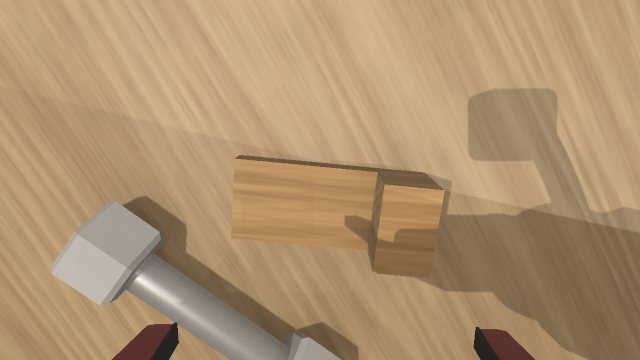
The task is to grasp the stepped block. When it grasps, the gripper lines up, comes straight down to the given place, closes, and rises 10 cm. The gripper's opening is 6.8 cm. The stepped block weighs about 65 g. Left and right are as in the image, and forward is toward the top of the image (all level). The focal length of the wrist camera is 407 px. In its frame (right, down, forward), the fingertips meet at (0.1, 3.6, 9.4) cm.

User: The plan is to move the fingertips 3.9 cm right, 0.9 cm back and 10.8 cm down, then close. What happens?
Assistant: The fingers miss it, and close on air.

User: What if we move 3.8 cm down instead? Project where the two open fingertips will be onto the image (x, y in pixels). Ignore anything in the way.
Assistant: (220, 262) and (432, 265)
